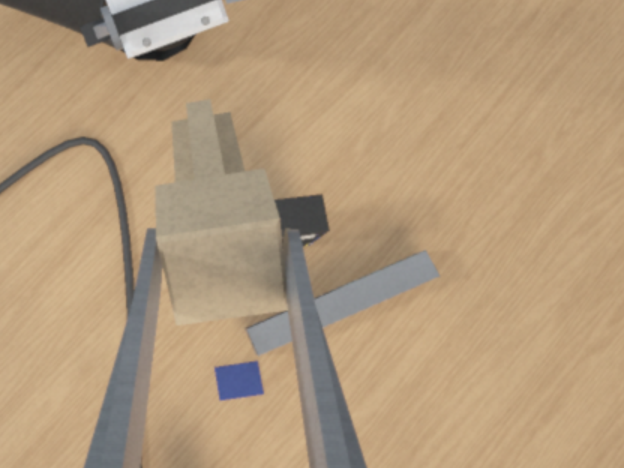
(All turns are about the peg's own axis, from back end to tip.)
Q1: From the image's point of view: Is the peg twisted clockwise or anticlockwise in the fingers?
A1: Anticlockwise
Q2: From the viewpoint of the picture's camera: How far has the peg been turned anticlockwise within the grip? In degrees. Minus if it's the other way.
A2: 7.1
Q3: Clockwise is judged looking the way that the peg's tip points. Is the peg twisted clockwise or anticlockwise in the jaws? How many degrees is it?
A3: 7.1° anticlockwise
